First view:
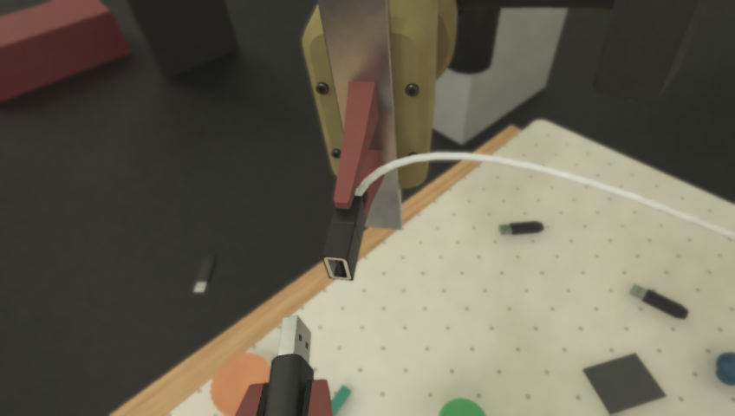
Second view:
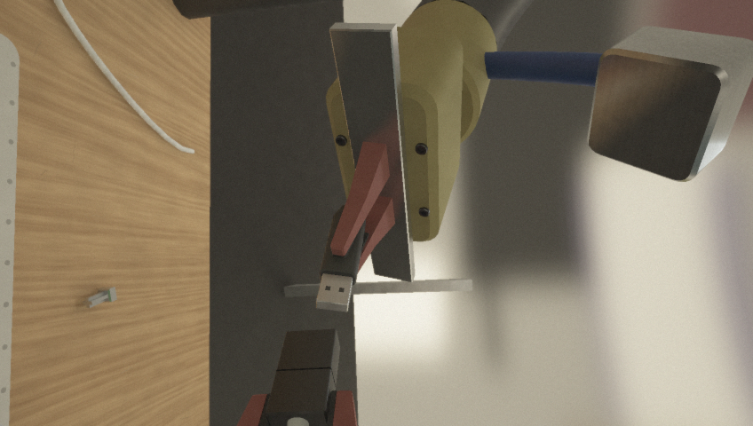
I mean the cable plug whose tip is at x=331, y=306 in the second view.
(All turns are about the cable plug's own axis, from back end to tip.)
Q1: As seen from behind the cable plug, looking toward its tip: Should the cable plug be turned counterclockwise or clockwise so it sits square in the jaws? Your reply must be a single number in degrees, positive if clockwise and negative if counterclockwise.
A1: 10
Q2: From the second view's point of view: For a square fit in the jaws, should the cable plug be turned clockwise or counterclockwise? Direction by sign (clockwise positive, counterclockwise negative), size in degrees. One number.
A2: -10
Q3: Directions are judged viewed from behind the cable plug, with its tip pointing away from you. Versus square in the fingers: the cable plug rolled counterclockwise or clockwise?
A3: Counterclockwise
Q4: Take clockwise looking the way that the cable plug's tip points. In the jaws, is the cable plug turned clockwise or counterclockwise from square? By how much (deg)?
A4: 10° counterclockwise
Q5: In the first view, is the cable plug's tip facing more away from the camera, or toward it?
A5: Away
